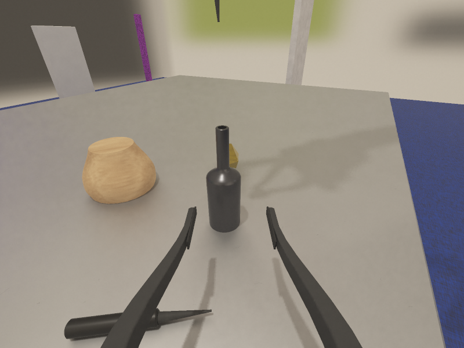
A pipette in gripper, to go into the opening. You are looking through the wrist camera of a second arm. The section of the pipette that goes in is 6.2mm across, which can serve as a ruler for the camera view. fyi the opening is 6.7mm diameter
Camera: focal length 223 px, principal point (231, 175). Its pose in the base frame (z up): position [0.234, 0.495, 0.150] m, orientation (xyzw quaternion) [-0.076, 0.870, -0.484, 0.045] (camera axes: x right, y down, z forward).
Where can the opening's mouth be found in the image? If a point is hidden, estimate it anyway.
(222, 127)
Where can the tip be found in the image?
(218, 21)
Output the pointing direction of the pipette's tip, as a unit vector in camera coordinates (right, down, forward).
[0.06, 0.82, 0.57]
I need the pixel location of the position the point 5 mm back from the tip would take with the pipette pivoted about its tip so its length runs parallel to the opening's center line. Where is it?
(218, 11)
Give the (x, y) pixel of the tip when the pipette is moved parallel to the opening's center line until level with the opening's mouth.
(221, 126)
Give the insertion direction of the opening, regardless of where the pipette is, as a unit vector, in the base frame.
[0.00, 0.00, -1.00]
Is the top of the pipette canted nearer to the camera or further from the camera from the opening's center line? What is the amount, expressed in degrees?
Can't tell exactly from this view: somewhere between 17° nearer and 13° further. I'd look again from closer, or from another side.
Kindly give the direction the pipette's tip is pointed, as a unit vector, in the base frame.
[-0.05, -0.06, -1.00]
